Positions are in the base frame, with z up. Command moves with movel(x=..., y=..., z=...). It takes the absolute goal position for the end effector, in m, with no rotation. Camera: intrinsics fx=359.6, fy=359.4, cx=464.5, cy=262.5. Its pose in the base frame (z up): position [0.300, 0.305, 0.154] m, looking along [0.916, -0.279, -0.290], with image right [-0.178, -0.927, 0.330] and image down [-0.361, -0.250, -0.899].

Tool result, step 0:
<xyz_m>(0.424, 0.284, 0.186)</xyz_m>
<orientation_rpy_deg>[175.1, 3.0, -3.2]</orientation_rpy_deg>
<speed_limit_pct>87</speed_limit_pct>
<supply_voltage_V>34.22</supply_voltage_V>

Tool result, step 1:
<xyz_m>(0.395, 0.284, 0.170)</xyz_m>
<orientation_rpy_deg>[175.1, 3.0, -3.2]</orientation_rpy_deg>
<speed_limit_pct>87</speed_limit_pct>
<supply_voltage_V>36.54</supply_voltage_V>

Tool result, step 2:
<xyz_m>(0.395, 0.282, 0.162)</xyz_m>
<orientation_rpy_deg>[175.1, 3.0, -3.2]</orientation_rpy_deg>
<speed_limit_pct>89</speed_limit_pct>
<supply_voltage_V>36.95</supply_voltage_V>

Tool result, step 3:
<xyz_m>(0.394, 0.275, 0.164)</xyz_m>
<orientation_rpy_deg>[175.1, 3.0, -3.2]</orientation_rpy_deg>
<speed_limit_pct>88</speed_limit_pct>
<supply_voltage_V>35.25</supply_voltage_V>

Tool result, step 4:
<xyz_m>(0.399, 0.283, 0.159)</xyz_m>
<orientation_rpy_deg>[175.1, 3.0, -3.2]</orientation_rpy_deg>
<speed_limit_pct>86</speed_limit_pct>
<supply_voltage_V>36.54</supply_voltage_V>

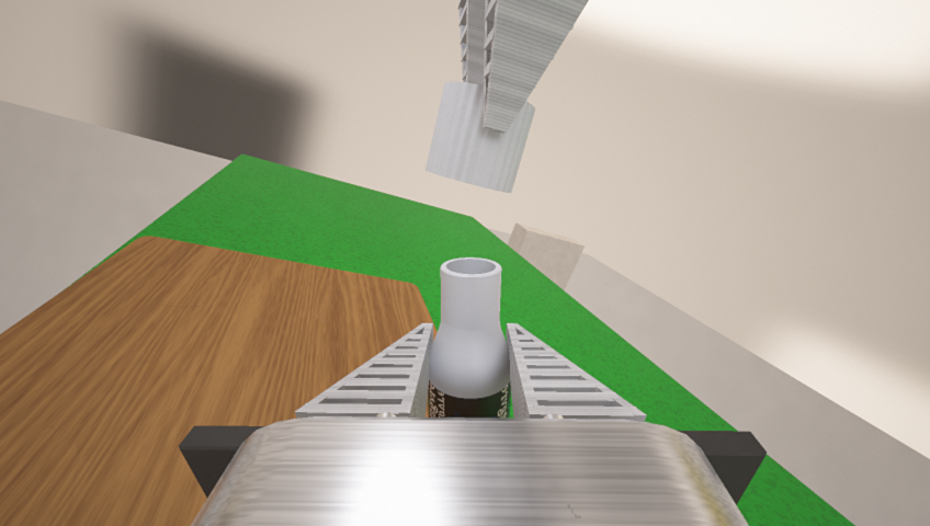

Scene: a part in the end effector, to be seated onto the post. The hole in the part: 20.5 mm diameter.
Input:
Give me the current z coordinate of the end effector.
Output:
0.159 m
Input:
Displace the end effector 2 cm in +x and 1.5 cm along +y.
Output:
movel(x=0.419, y=0.298, z=0.159)
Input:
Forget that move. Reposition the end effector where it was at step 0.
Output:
movel(x=0.424, y=0.284, z=0.186)
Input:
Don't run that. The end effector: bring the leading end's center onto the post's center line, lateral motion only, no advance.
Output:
movel(x=0.406, y=0.281, z=0.159)
